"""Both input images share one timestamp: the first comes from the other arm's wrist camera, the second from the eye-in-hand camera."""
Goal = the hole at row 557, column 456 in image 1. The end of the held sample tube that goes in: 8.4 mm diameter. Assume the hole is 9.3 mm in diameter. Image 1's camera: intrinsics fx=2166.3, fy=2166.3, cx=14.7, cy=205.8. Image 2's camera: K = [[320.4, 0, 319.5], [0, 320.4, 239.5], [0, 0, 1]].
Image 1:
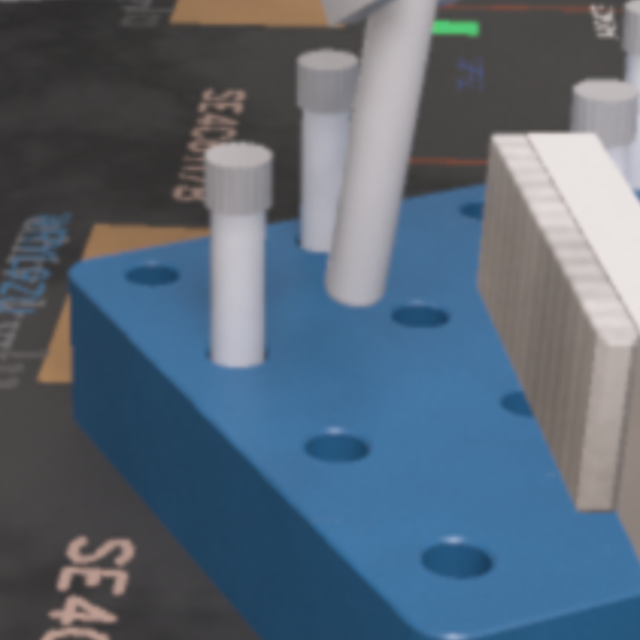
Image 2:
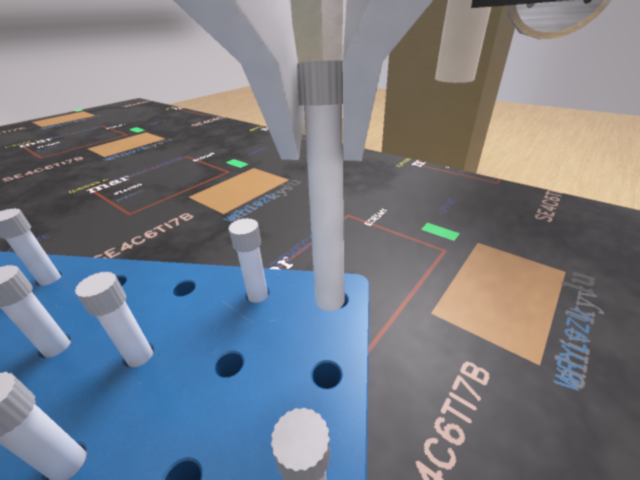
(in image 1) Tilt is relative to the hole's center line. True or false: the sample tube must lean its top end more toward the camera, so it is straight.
False

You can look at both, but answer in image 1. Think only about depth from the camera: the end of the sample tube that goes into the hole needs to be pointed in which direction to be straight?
Toward the camera

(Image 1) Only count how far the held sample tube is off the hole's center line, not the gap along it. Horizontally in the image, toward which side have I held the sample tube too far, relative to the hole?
The left.

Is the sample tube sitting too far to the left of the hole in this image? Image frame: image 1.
Yes

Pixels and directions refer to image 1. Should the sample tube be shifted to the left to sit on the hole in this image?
No

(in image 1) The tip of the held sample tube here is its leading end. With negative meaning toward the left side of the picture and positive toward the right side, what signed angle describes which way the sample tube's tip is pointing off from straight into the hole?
-7°

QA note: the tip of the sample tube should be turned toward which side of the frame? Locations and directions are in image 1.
Right

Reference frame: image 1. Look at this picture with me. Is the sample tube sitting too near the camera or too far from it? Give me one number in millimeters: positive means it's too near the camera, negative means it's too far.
-23 mm
